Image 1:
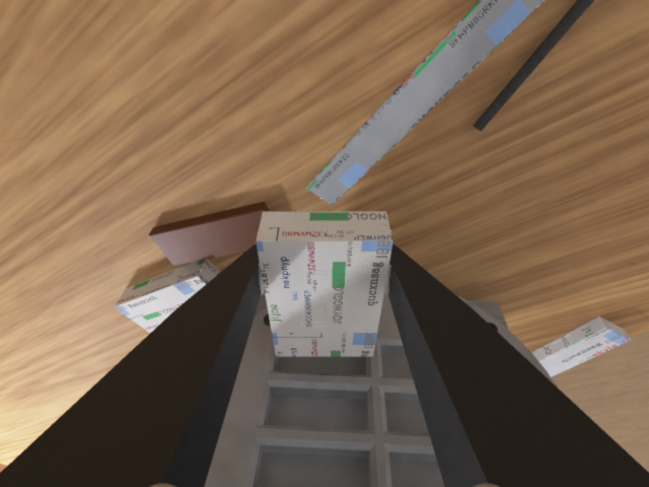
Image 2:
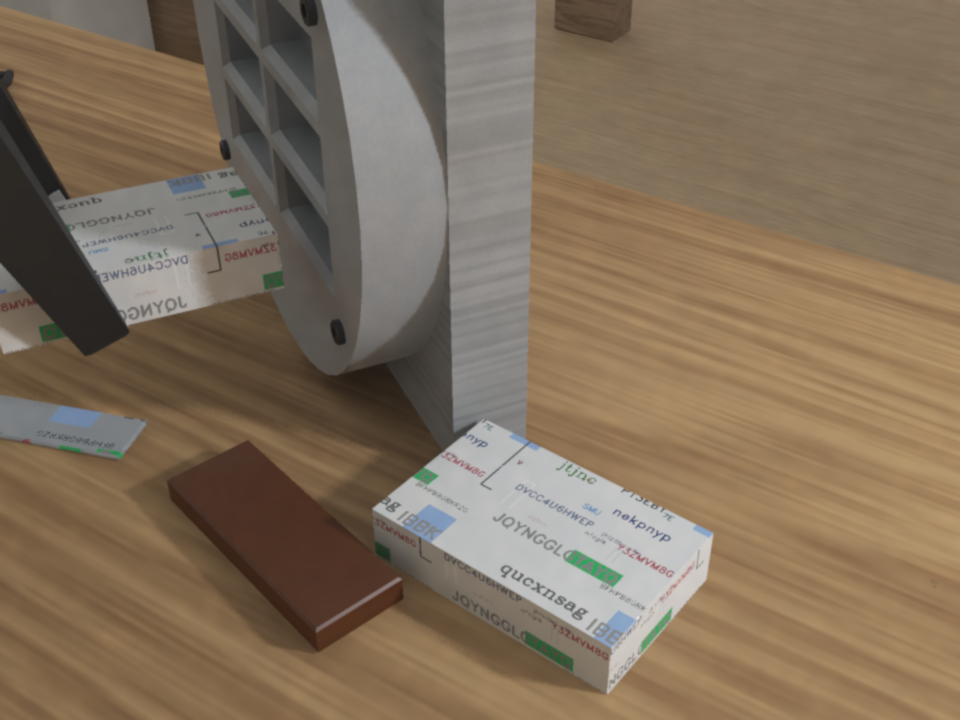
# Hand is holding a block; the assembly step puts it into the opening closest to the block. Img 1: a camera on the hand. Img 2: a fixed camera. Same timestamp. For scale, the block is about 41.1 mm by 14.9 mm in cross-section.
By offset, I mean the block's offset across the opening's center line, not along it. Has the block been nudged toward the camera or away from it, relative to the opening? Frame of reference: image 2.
Away from it
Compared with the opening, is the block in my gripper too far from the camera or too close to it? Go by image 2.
It's too far from the camera.
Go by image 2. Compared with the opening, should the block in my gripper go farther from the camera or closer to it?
It should go closer to the camera.
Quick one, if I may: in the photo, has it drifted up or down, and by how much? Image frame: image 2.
Up, 1.0 mm
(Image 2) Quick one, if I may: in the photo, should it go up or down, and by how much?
Down, 1.0 mm
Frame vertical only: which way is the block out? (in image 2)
Toward the top
